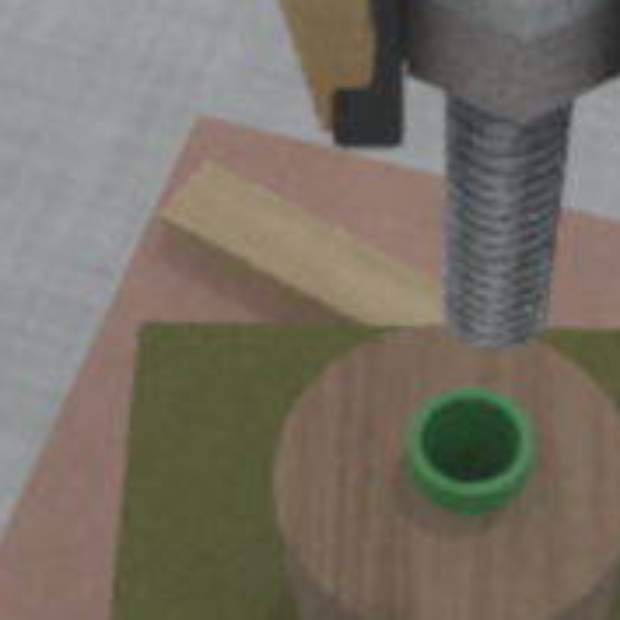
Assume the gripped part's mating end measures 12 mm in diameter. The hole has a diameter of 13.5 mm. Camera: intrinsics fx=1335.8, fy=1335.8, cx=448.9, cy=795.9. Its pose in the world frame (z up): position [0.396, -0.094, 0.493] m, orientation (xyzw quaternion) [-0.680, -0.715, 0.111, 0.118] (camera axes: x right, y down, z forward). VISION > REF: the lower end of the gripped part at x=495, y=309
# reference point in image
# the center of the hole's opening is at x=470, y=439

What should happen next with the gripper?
Move the gripped part 2 mm left and 3 mm to the far side. Then guide it straight in.
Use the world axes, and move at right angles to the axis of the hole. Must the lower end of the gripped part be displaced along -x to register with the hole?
yes
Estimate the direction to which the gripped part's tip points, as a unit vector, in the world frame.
[0.00, 0.00, -1.00]
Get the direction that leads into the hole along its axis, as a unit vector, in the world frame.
[0.00, 0.00, -1.00]
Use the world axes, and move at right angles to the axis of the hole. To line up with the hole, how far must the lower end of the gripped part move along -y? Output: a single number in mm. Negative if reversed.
2
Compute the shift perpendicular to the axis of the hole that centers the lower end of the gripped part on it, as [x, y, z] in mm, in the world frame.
[-3.3, -1.9, 0.0]
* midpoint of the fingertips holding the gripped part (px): x=513, y=66
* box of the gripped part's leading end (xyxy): [443, 267, 546, 352]
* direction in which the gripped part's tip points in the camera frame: [-0.01, 0.32, 0.95]
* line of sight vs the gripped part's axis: 39 degrees
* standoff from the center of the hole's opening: 30 mm
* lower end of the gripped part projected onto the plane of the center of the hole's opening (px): x=483, y=462
